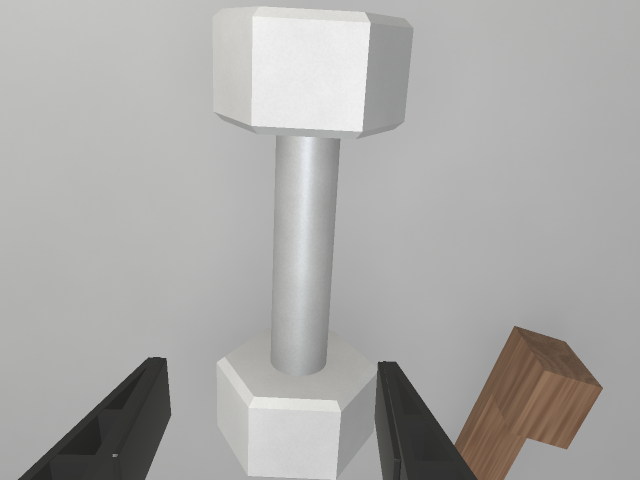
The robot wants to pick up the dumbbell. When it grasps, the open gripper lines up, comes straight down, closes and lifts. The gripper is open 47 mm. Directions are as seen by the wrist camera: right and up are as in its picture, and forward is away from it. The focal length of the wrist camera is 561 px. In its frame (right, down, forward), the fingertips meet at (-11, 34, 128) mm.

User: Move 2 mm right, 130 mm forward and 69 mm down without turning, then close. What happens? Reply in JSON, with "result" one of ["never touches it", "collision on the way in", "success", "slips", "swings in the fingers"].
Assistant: {"result": "never touches it"}

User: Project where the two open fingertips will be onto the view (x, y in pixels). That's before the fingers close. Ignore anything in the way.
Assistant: (250, 461) and (352, 463)

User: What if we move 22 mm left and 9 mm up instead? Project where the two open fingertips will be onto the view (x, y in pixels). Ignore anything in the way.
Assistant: (73, 346) and (280, 350)

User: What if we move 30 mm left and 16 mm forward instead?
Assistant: (70, 370) and (254, 373)
